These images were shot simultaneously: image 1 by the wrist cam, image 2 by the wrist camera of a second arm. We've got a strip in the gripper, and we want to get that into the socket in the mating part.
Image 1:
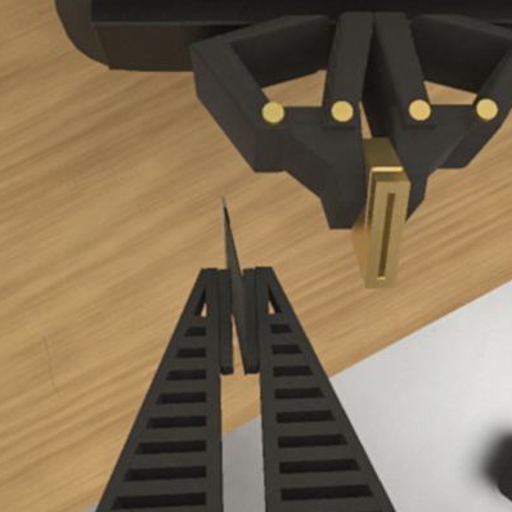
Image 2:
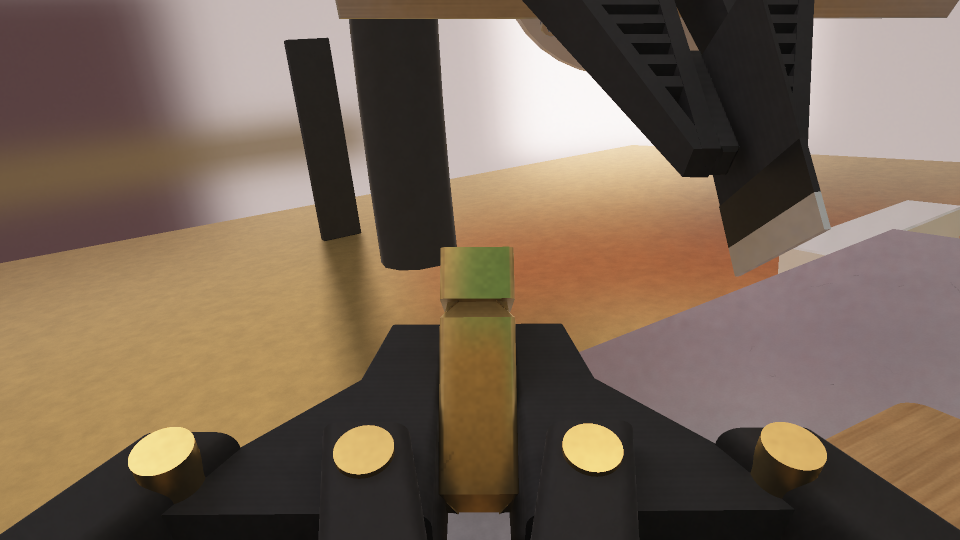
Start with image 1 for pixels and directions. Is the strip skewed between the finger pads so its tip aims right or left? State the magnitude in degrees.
left, 6°
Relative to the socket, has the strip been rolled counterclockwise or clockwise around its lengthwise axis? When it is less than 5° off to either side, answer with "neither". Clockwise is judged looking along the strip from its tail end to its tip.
neither
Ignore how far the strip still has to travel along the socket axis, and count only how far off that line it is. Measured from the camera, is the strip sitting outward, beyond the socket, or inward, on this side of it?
Inward
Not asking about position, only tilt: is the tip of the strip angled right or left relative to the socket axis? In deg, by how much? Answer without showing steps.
left, 6°
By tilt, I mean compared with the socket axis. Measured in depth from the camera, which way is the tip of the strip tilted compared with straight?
Toward the camera
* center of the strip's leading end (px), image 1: (224, 240)
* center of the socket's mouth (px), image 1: (386, 238)
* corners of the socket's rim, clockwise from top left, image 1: (388, 194), (395, 194), (384, 278), (378, 278)
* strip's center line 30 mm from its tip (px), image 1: (244, 330)
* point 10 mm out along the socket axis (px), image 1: (396, 263)
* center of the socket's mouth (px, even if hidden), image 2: (477, 277)
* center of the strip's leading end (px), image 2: (775, 256)
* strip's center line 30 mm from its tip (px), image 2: (720, 34)
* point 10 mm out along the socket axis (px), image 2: (476, 197)
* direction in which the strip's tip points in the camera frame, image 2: [0.11, 0.96, -0.24]
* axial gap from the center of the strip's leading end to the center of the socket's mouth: 2 mm
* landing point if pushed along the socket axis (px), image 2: (778, 272)
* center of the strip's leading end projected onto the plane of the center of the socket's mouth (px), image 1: (224, 235)
